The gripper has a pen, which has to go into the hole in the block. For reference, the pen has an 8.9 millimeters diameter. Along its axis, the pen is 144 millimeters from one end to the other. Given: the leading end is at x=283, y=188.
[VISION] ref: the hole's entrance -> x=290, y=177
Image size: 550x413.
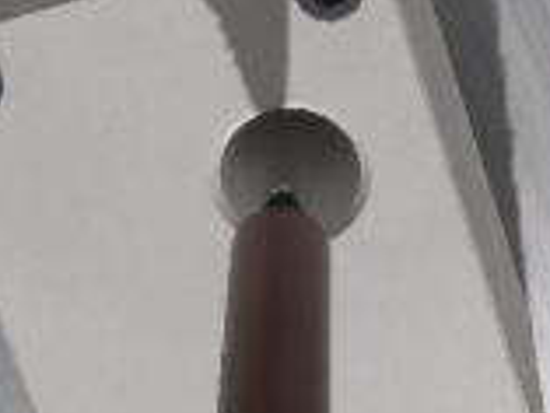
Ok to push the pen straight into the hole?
Yes. It's lined up and straight, so push it straight in.

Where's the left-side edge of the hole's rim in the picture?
x=219, y=174

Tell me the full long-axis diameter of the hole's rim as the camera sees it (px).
142

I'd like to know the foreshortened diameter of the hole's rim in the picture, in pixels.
128

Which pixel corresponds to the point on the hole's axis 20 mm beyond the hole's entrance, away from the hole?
x=286, y=280

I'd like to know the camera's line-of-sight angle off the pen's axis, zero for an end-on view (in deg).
26.3

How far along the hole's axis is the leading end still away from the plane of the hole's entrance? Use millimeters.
1.4 mm

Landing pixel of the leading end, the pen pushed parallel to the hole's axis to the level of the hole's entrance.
x=283, y=181

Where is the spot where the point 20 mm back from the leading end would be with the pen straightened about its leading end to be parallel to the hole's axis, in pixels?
x=278, y=292
